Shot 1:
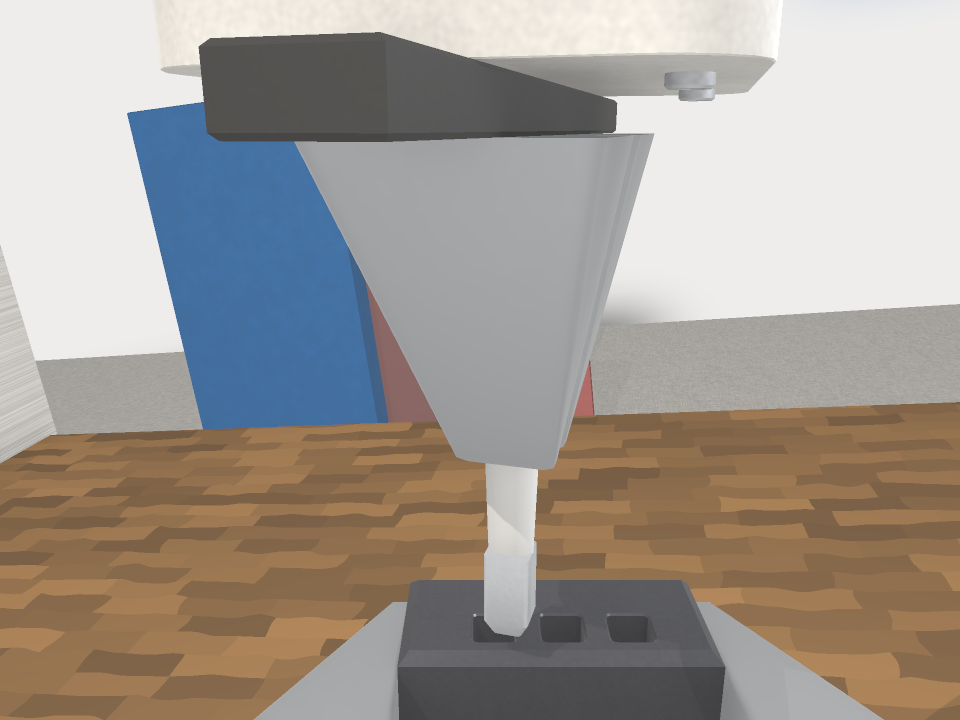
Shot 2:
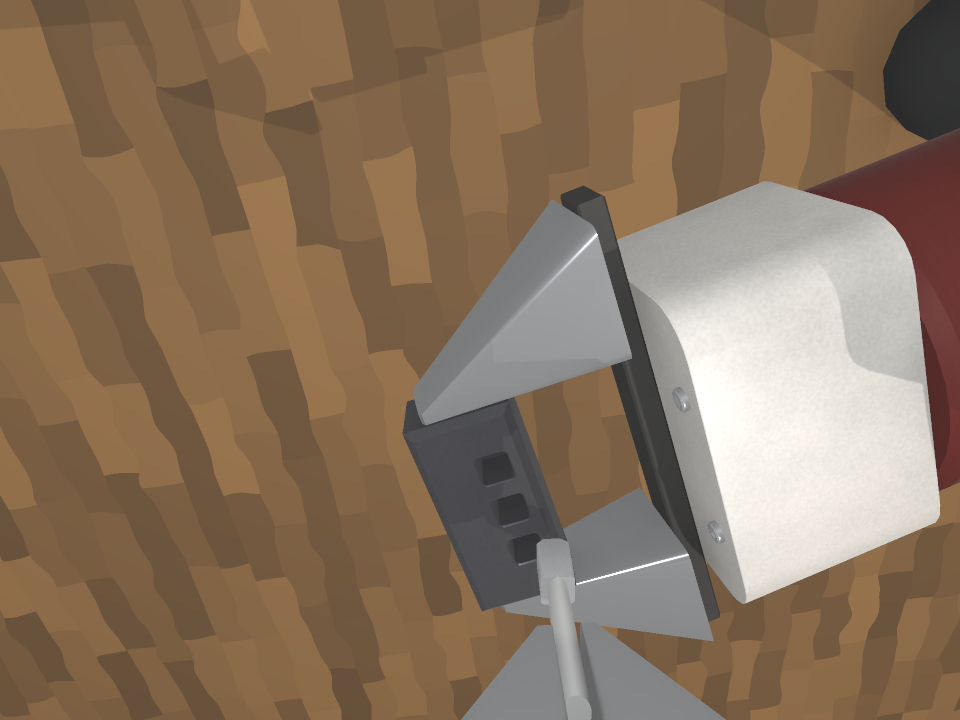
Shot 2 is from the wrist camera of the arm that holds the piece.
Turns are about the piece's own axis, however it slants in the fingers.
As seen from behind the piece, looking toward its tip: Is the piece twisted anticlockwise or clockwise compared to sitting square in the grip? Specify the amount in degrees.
0°

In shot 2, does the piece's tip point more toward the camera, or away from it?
away
